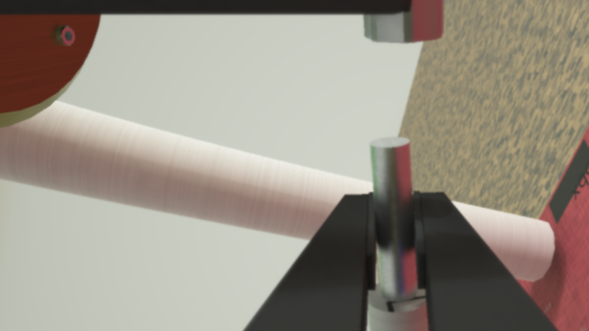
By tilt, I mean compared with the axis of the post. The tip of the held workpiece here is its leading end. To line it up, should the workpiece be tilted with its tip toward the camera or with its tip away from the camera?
Tilt it 5° with its tip toward the camera.
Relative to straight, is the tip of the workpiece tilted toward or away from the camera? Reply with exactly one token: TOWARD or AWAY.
AWAY
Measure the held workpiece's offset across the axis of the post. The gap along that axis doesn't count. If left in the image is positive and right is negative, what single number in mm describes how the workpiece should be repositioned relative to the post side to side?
+4 mm
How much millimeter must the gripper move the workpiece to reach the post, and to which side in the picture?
4 mm to the left
